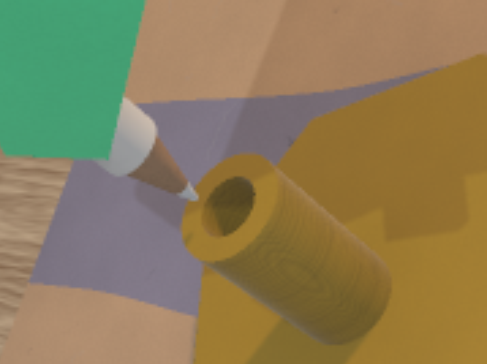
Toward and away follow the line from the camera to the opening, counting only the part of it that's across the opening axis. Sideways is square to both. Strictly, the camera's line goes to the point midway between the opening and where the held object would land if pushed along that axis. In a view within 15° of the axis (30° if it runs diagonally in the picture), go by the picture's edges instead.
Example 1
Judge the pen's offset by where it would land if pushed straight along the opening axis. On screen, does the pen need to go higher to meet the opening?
Yes

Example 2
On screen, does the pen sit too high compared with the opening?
No

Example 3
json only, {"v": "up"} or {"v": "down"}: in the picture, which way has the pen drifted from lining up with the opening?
{"v": "down"}

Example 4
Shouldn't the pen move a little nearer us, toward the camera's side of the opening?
Yes
